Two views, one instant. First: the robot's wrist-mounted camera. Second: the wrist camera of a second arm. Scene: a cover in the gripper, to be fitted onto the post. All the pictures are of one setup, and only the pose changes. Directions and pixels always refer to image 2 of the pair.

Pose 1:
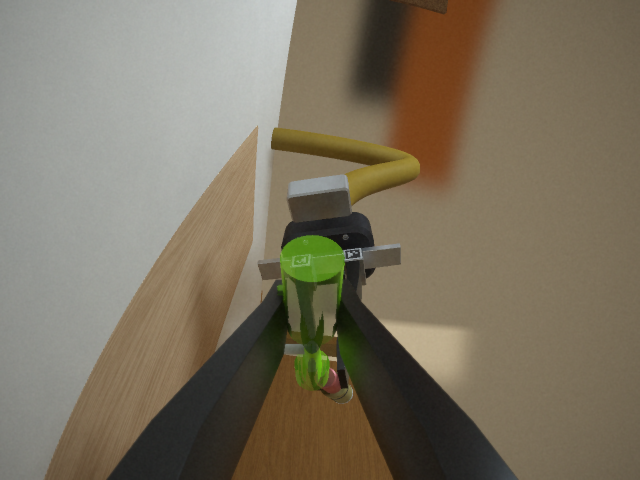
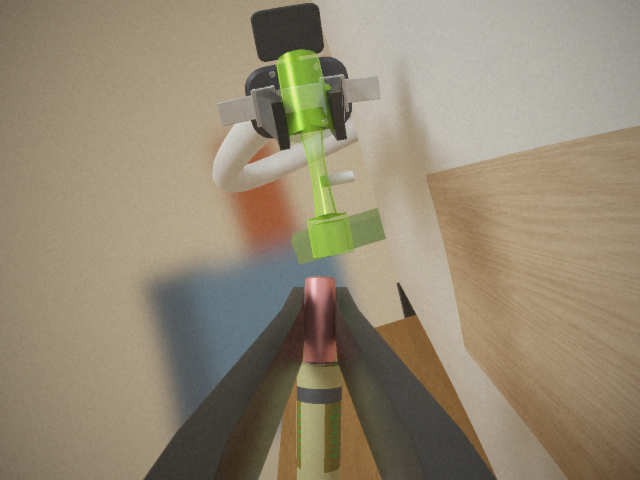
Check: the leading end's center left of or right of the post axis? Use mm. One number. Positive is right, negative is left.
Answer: 5.6
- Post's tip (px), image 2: [320, 278]
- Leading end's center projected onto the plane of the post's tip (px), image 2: [334, 278]
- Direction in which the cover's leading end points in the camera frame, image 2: [0.18, 0.98, -0.01]

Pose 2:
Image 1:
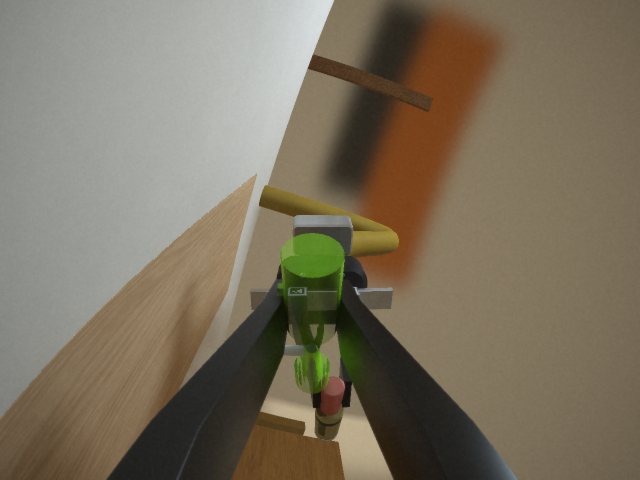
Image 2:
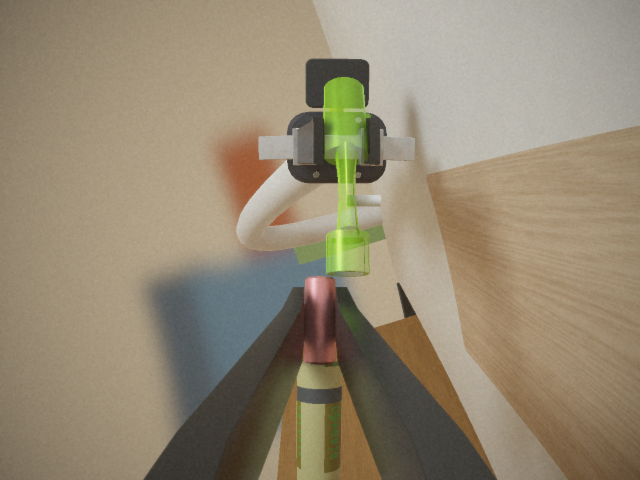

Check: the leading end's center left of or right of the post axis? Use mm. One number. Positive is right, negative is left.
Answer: 11.2
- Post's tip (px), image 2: [320, 278]
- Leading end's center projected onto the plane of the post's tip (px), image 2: [348, 276]
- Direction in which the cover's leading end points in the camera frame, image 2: [-0.01, 0.97, -0.24]

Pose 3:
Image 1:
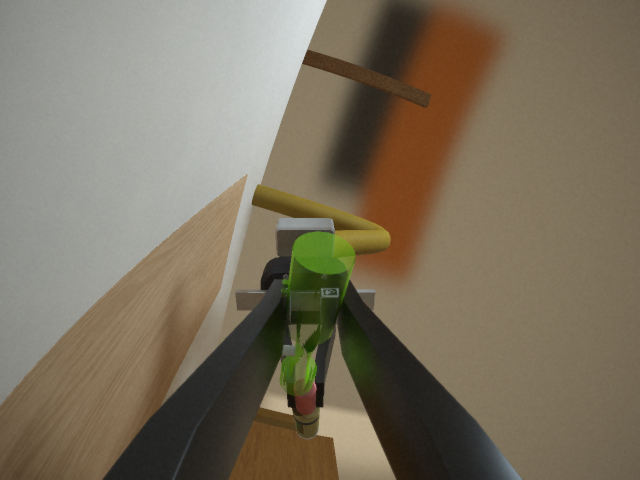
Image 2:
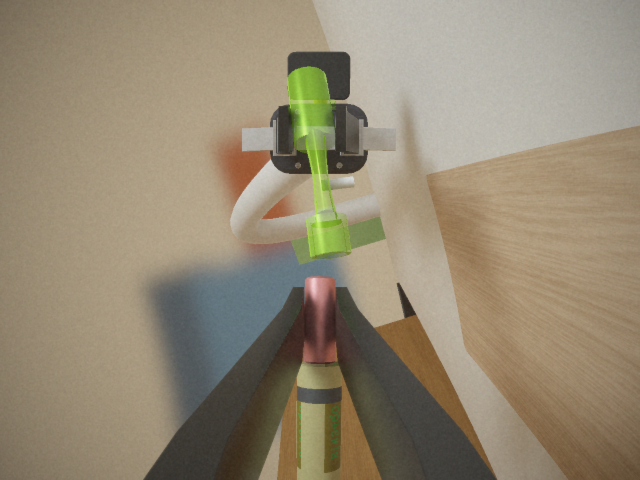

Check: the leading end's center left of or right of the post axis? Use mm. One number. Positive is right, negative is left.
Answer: 4.4
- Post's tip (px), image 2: [320, 278]
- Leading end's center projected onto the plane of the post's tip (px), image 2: [331, 278]
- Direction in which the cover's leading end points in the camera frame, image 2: [0.13, 0.97, -0.20]

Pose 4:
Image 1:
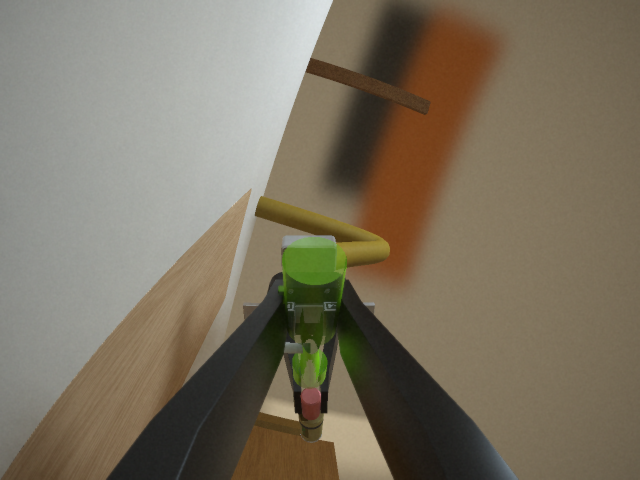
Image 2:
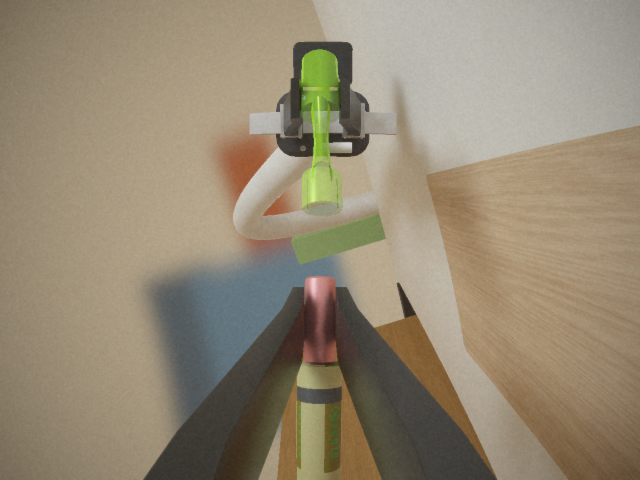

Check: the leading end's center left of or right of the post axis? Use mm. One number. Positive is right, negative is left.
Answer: 0.7
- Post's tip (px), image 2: [320, 278]
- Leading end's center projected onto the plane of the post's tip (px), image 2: [322, 277]
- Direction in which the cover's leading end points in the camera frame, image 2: [0.01, 0.95, -0.30]

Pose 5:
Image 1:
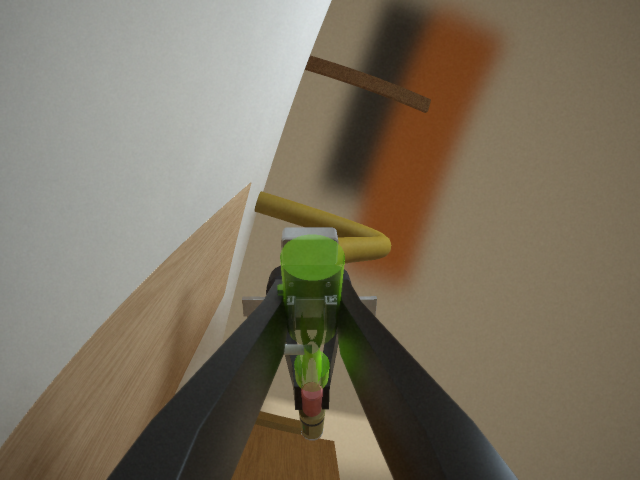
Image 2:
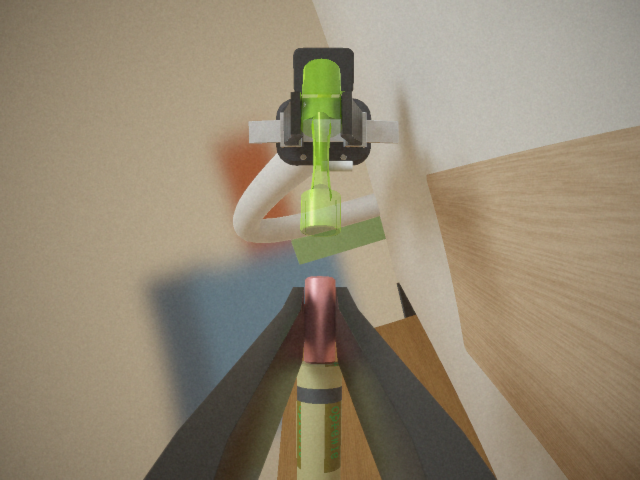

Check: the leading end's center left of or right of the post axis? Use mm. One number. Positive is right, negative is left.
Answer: 0.0
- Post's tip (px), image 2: [320, 278]
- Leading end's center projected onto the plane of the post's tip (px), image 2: [320, 278]
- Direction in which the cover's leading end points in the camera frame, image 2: [-0.01, 0.97, -0.26]

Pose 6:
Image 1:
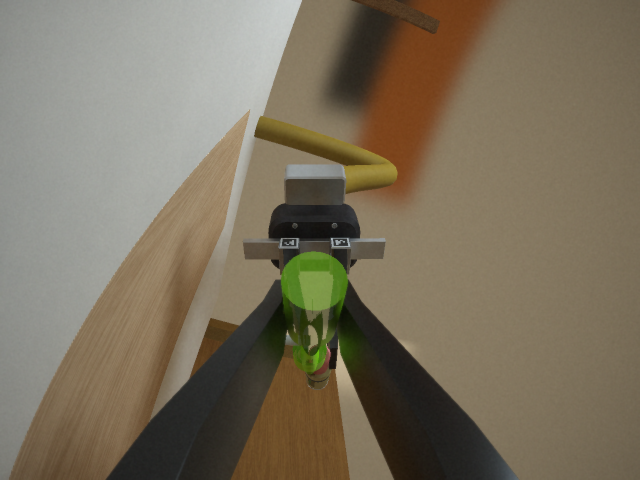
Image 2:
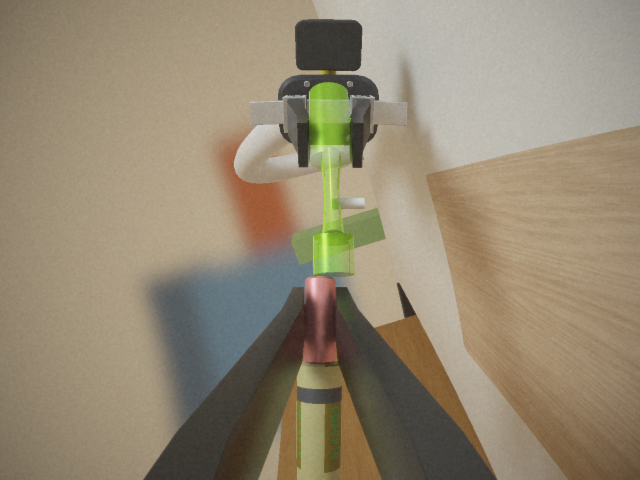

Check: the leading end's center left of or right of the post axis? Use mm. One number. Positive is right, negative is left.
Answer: 5.7
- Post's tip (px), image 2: [320, 278]
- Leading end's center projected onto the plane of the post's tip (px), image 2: [334, 278]
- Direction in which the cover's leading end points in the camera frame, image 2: [0.02, 0.97, -0.23]
